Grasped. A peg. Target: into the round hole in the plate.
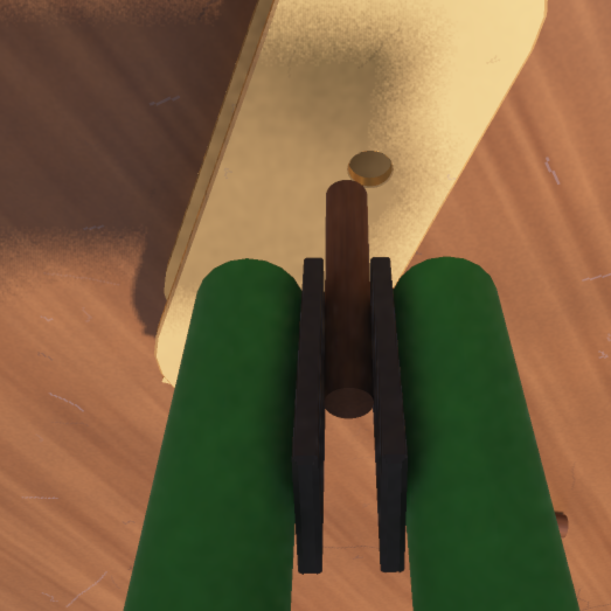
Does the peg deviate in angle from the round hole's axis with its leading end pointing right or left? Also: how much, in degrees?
0°
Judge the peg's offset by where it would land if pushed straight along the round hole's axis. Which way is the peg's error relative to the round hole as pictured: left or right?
Left
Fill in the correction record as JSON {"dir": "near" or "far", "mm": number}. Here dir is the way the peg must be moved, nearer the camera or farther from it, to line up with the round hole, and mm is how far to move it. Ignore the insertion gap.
{"dir": "far", "mm": 3}
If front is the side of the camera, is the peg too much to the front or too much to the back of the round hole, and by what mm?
Too much to the front, 3 mm.
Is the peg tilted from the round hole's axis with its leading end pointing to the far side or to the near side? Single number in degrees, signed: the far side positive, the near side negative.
-1
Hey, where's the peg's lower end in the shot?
[346, 196]
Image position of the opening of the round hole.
[370, 169]
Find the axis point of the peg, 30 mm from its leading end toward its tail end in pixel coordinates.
[348, 391]
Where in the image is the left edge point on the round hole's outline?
[348, 170]
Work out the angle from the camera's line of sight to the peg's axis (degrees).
40°
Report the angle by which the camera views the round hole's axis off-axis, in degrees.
37°
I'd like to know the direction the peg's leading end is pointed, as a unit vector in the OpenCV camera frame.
[-0.03, -0.77, 0.64]
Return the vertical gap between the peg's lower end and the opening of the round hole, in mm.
9 mm
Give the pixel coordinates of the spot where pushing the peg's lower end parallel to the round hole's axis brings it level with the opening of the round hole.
[346, 152]
